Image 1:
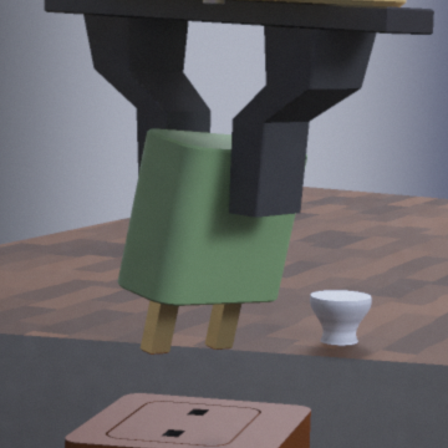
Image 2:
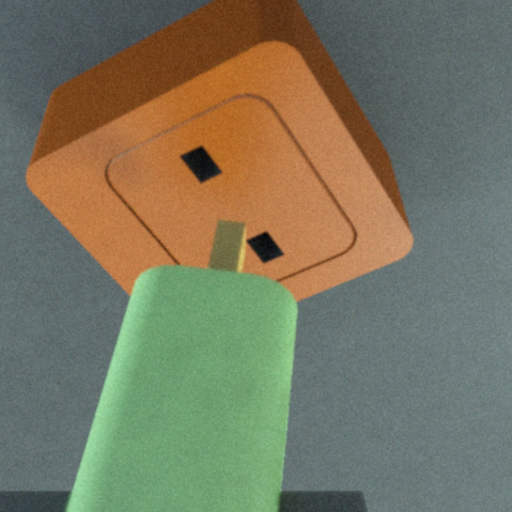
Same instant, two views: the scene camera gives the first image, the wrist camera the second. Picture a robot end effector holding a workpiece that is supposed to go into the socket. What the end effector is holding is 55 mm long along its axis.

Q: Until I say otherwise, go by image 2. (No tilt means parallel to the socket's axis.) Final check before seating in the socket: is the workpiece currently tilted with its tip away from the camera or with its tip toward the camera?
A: It is tilted with its tip 5° toward the camera.
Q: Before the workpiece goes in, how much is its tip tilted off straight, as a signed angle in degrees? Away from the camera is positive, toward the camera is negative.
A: -5°
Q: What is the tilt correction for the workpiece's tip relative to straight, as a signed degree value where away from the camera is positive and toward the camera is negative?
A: +5°
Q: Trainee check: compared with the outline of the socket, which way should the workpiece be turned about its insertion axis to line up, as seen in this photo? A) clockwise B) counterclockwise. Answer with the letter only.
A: B
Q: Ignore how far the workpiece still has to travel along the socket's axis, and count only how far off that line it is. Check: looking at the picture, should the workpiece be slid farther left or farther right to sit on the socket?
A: Farther right
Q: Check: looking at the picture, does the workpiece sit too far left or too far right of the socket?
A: Too far left
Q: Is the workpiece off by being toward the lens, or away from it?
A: Toward the lens, 1.1 mm.
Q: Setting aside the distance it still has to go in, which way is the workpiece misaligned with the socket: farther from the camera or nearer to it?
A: Nearer
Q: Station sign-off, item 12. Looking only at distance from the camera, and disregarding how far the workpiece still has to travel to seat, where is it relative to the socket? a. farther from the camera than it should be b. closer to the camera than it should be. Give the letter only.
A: b
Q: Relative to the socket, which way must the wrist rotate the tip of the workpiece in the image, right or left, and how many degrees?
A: Left, 9 degrees
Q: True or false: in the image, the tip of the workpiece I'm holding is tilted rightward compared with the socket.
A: True
